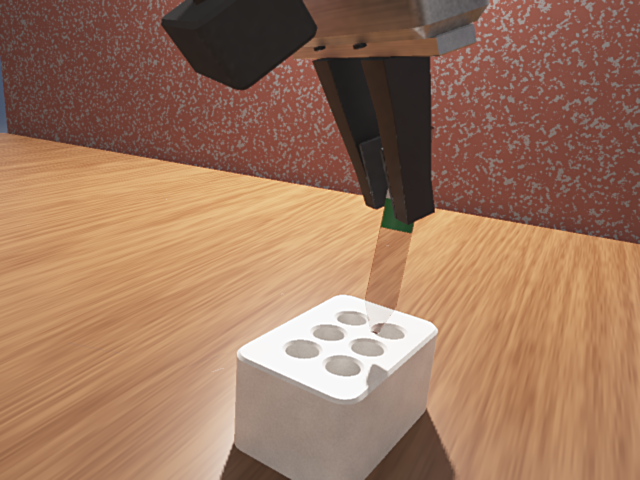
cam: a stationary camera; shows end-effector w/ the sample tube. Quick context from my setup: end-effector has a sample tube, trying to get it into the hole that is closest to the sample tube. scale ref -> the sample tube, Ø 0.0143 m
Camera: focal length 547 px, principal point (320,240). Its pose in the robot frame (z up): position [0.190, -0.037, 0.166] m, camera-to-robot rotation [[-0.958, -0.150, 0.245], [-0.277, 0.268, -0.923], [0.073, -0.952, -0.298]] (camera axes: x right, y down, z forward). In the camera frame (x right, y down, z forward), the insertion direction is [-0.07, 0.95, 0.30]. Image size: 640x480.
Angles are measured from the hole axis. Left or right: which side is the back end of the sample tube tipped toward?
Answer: Right
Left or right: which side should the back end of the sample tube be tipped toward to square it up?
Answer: Left
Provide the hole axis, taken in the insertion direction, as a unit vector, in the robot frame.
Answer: [0.00, 0.00, -1.00]
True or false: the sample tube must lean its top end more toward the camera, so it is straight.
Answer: True
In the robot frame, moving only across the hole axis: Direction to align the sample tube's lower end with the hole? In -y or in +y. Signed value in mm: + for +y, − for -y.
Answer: -4
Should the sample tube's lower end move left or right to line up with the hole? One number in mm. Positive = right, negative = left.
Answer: -2
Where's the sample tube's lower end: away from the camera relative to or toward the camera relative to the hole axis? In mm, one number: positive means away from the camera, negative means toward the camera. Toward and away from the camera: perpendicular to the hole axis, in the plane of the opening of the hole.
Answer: -4
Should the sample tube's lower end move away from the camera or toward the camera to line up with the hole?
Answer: away
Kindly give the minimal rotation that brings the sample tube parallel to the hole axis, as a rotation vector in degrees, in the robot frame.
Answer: [-15, 4, 0]
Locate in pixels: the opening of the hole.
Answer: (367,347)
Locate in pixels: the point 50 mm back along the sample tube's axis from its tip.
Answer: (397,222)
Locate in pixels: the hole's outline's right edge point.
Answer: (384,349)
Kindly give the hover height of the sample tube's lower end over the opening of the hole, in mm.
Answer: 10 mm
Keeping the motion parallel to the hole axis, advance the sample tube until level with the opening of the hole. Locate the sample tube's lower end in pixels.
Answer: (371,352)
